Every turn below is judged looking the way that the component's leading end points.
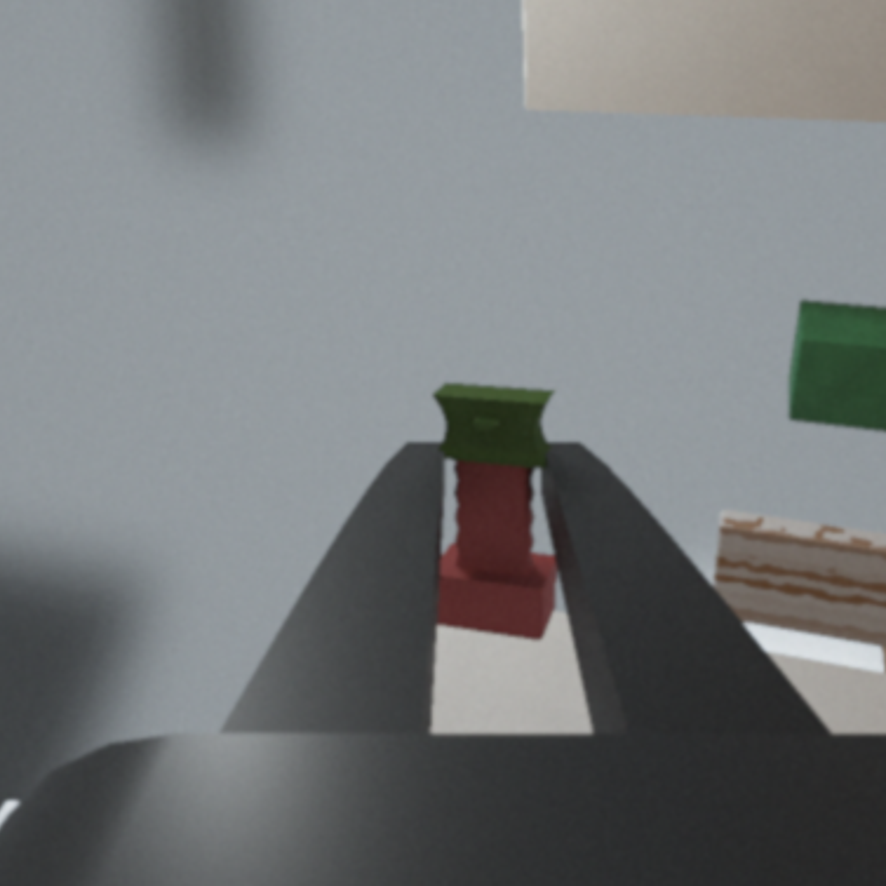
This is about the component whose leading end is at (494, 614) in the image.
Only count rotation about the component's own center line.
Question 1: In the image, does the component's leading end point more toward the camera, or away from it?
away
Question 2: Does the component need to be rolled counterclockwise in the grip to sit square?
yes
